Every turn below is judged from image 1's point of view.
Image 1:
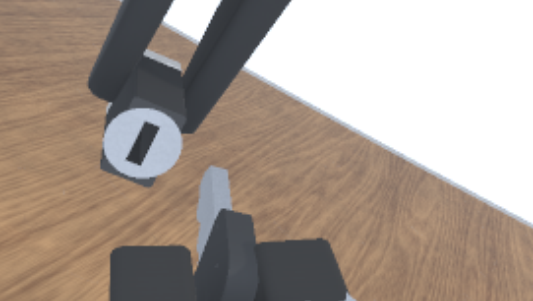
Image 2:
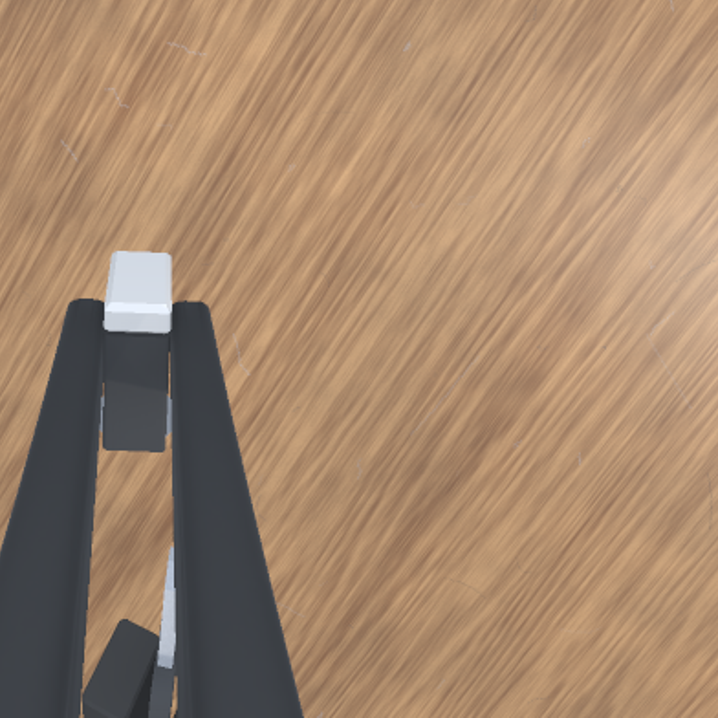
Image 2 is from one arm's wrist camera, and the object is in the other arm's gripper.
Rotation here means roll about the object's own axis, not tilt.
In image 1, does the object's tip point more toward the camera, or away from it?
away
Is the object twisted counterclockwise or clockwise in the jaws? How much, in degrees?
clockwise, 16°
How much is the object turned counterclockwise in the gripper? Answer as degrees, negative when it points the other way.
-16
